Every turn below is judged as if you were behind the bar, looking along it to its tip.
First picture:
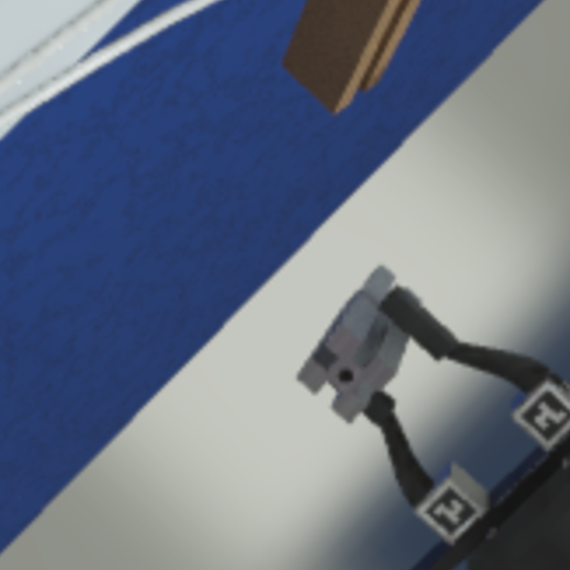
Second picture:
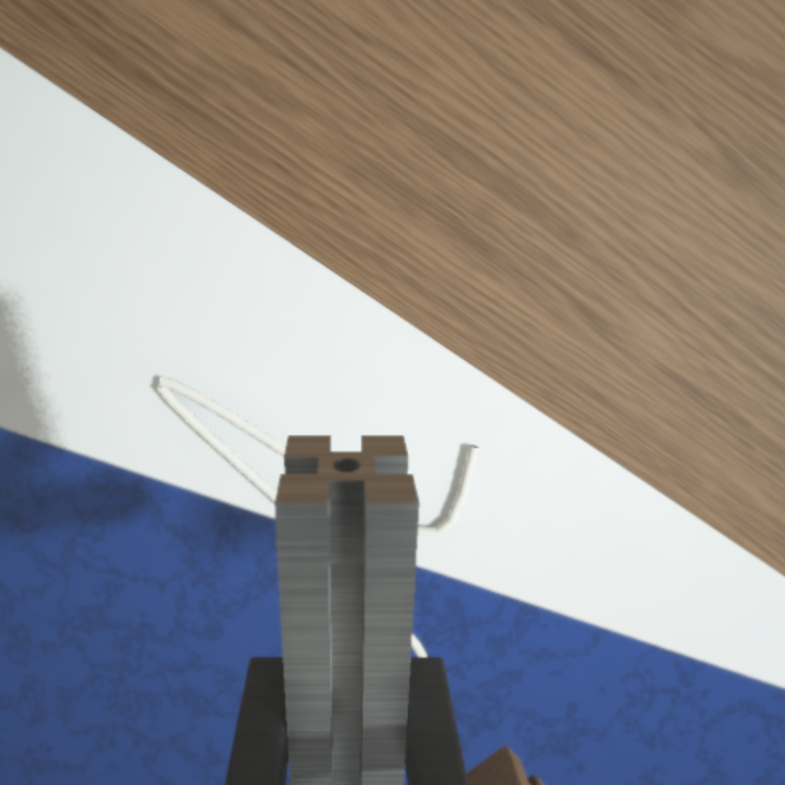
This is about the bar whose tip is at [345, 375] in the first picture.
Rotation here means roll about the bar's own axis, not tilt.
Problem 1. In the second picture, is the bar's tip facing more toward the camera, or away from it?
Toward

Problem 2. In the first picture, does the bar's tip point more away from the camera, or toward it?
Toward
